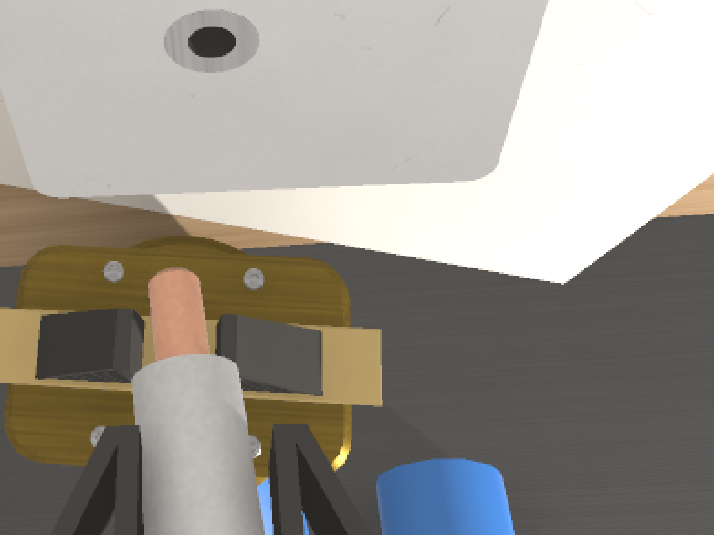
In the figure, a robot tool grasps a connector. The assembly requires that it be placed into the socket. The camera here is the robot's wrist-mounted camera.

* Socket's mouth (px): (211, 42)
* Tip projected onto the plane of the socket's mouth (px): (172, 59)
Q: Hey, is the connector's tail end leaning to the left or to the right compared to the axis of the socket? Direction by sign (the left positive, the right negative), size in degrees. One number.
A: -6
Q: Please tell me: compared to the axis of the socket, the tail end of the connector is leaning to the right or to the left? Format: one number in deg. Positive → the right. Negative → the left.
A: 6
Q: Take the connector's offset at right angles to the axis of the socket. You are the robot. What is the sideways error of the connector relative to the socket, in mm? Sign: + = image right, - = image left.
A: -5.1 mm
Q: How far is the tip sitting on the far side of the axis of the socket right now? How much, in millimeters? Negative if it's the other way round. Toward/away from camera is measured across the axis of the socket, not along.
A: 3.1
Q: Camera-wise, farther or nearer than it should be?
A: Farther
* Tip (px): (172, 276)
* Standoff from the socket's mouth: 30.3 mm
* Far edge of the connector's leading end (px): (173, 284)
